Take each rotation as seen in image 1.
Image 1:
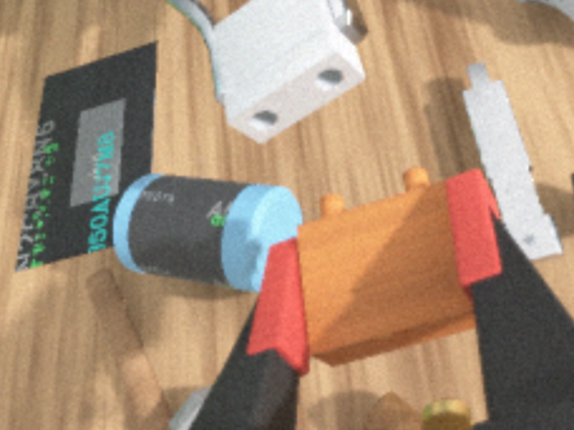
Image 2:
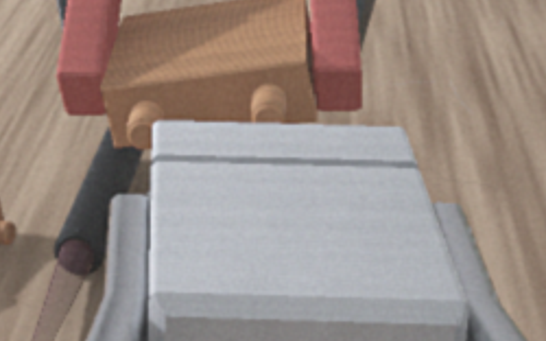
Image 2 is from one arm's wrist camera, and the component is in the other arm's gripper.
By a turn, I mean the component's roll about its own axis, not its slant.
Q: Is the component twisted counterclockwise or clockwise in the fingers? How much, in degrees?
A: clockwise, 7°
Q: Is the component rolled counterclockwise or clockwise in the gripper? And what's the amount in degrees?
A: clockwise, 7°
